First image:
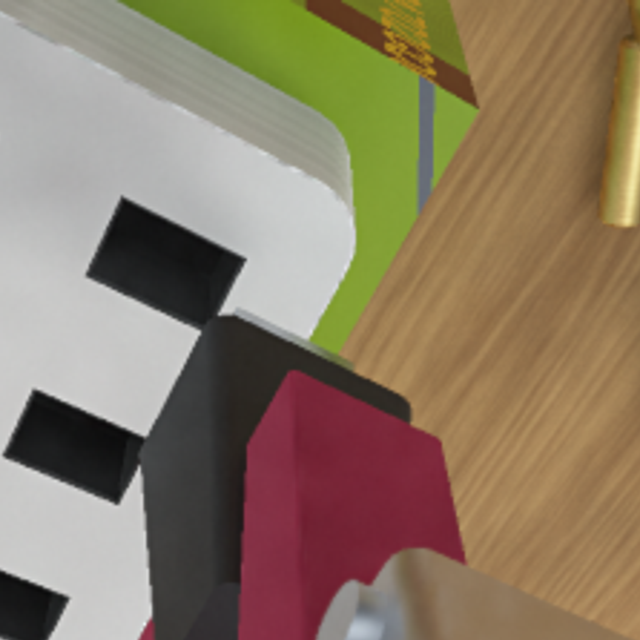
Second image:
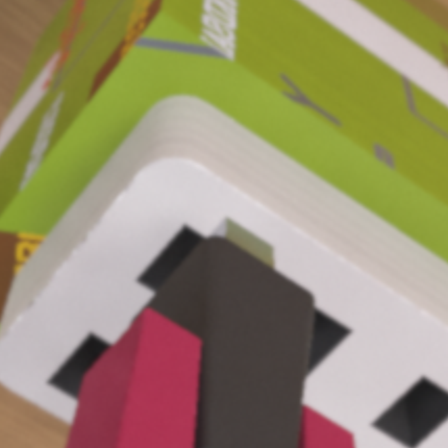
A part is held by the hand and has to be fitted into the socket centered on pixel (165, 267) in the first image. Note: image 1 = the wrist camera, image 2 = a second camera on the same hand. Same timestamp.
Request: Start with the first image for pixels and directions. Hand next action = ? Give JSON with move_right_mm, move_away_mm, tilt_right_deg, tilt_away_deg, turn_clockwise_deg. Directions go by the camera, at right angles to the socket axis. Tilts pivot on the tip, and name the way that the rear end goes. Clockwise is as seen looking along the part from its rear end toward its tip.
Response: {"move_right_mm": -11.8, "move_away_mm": -3.5, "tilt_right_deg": 0, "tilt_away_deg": 0, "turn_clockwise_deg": 0}
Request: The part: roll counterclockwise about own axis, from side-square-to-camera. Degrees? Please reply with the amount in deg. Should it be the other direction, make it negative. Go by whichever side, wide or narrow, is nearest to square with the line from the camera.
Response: -25
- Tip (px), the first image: (276, 367)
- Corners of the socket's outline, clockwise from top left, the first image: (123, 201), (241, 260), (205, 329), (90, 274)
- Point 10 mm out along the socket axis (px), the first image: (159, 310)
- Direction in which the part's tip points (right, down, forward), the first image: [-0.08, -0.63, 0.77]
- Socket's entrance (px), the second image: (184, 267)
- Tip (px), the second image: (223, 258)
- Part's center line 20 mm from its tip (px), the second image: (220, 346)
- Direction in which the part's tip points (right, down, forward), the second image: [0.05, -0.47, 0.88]
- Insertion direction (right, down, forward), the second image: [0.05, -0.47, 0.88]
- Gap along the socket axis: 12.2 mm
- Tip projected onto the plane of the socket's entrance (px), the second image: (226, 212)
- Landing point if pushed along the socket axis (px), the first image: (277, 313)
